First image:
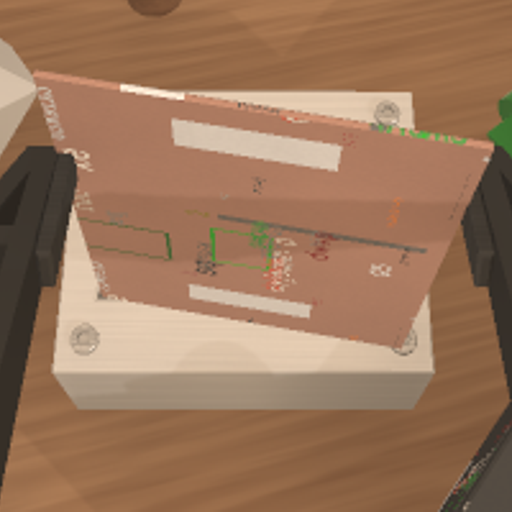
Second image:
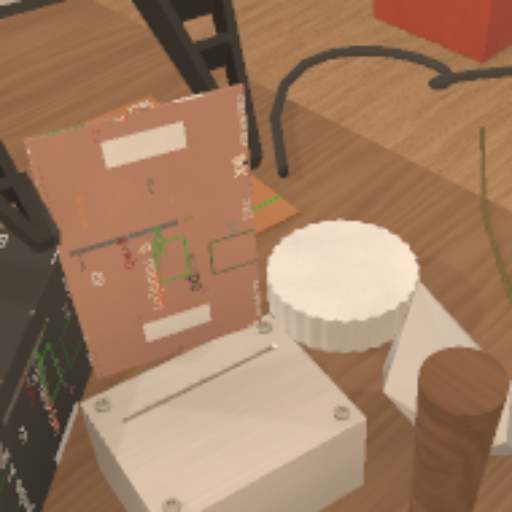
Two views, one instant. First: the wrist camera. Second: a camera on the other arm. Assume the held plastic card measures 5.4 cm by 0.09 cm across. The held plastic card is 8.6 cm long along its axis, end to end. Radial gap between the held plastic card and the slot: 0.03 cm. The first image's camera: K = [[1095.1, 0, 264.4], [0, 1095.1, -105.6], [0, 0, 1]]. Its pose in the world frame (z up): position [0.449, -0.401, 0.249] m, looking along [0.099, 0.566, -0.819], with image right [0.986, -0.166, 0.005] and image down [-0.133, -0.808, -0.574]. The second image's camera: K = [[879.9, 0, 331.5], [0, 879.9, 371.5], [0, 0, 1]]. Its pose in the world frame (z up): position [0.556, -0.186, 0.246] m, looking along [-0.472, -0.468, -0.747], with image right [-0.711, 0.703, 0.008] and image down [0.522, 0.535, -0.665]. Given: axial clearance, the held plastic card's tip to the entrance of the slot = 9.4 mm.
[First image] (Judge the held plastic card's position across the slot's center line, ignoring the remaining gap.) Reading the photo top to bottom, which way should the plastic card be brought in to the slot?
Toward the top

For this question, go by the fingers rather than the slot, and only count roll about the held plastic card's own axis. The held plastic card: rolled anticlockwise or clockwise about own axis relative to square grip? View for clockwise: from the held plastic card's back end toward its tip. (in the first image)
Clockwise

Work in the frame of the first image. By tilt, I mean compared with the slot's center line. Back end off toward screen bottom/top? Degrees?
Toward screen top, 2°

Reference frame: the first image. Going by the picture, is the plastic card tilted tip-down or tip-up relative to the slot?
tip-down

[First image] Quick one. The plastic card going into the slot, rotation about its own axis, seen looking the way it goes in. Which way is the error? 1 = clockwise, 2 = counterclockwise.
1

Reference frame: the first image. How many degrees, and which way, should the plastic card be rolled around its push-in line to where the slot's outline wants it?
9° counterclockwise.

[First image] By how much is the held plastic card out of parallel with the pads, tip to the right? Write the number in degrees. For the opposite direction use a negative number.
-1
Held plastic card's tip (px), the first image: [250, 320]
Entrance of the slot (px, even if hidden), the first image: [241, 293]
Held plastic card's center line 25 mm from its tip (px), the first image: [252, 275]
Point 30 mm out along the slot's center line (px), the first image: [239, 244]
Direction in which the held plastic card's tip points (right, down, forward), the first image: [-0.02, 0.60, 0.80]
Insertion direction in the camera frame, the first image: [0.00, 0.57, 0.82]
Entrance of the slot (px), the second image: [201, 381]
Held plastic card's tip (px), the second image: [181, 350]
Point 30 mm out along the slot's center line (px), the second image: [190, 313]
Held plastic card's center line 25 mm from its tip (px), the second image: [171, 293]
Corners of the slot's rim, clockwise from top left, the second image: [124, 417], [270, 345], [272, 348], [126, 420]
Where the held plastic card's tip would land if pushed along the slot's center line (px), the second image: [185, 370]
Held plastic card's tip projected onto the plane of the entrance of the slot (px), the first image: [250, 333]

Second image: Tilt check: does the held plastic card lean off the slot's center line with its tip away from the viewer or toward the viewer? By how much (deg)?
2° away

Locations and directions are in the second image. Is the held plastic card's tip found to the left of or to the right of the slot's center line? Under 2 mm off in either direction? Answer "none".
Left

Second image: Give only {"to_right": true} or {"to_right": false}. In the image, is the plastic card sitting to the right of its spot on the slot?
{"to_right": false}
